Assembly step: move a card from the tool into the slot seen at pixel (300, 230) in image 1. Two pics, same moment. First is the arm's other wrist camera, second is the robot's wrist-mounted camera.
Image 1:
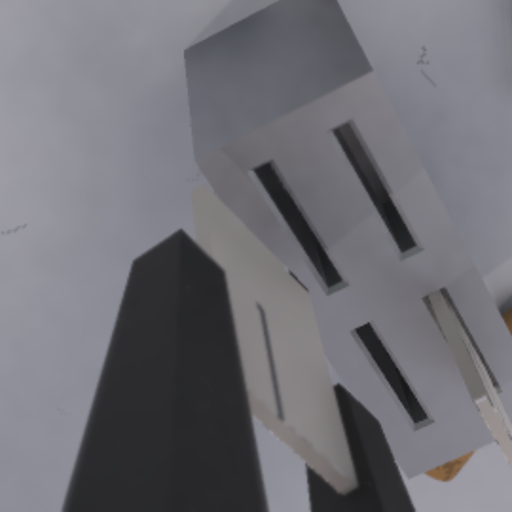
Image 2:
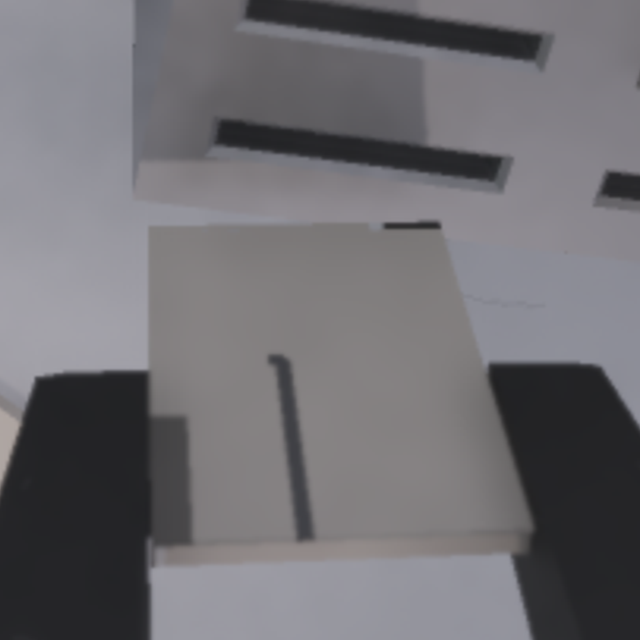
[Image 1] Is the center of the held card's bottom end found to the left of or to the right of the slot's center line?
left
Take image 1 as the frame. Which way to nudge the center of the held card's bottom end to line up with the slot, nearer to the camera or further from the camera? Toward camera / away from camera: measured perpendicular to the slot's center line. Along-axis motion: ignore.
further
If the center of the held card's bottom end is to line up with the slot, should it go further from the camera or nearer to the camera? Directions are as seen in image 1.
further
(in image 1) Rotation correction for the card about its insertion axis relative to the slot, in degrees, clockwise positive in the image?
+9
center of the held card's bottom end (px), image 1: x=251, y=241
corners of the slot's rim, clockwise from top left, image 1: x=253, y=172, x=270, y=164, x=344, y=283, x=329, y=291
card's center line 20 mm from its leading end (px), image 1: x=271, y=350
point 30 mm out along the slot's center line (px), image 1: x=345, y=398
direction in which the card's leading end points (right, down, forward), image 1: [-0.10, -0.43, 0.90]
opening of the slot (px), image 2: x=361, y=156
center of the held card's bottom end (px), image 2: x=294, y=232
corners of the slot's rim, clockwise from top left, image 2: x=220, y=124, x=504, y=162, x=496, y=186, x=214, y=150
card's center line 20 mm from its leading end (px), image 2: x=322, y=409
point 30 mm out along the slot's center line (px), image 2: x=425, y=421
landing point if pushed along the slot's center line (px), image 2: x=290, y=206
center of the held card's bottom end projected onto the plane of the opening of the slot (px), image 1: x=248, y=225
